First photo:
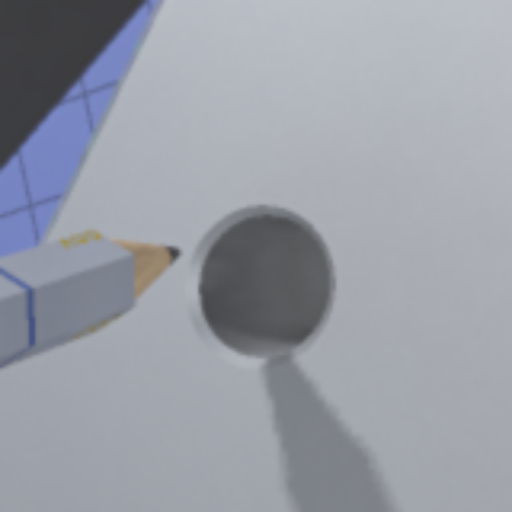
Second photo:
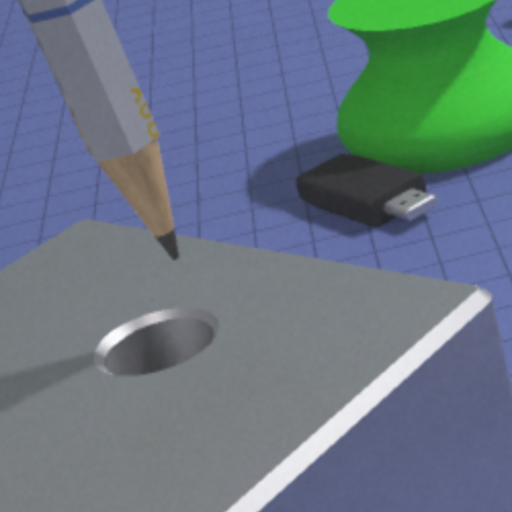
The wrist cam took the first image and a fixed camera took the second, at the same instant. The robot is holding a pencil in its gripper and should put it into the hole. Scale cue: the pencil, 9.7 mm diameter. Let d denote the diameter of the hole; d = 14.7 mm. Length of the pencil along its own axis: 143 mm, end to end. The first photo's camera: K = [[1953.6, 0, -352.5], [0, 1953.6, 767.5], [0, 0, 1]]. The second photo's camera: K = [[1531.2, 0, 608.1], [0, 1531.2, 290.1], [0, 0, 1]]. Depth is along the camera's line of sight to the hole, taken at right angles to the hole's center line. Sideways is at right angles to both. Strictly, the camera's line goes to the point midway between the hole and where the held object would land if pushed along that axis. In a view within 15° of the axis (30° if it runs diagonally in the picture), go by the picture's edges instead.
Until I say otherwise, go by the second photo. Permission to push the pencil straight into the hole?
Not yet. Tilt the pencil's tail end 5.2 deg right, pivoting on its leading end. Shift the pencil 5.7 mm left and 2.3 mm toward the camera. Then guide it straight in.
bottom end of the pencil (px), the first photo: [177, 252]
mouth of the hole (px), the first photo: [258, 288]
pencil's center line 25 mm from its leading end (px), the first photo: [55, 294]
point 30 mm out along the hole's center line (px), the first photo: [112, 315]
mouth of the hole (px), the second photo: [157, 340]
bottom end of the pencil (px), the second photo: [176, 258]
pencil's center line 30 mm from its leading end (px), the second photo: [83, 52]
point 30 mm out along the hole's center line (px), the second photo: [85, 136]
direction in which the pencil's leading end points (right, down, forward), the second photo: [0.23, 0.82, 0.52]
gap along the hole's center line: 9.6 mm
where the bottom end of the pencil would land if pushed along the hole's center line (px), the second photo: [196, 319]
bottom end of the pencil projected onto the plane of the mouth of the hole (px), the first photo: [221, 245]
